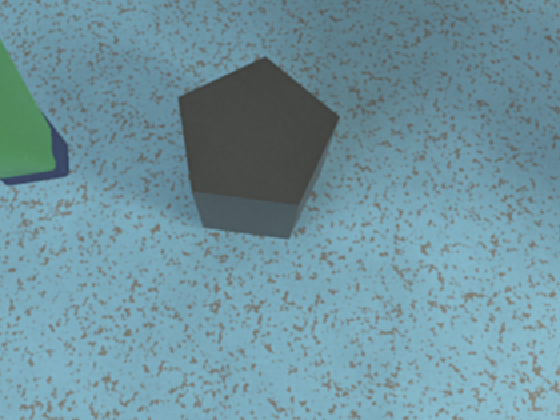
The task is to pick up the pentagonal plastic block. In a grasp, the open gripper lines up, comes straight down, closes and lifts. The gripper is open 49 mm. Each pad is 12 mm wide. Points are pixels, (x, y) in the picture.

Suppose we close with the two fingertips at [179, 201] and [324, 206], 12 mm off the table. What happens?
It's held firmly, and lifts cleanly.
